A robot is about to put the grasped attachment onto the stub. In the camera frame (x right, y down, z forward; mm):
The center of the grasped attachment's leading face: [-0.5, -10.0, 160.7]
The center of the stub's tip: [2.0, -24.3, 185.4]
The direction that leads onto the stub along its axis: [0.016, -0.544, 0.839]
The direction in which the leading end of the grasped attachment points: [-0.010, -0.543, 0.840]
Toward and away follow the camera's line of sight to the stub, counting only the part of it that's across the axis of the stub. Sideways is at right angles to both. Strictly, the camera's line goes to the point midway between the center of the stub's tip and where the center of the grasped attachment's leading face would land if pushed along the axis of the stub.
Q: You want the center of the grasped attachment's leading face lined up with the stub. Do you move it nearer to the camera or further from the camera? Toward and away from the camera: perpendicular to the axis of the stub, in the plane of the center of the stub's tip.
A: Further

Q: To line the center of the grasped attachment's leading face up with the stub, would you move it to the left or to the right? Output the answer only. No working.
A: Right

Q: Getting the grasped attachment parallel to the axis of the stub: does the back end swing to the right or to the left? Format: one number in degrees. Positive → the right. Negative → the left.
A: -1
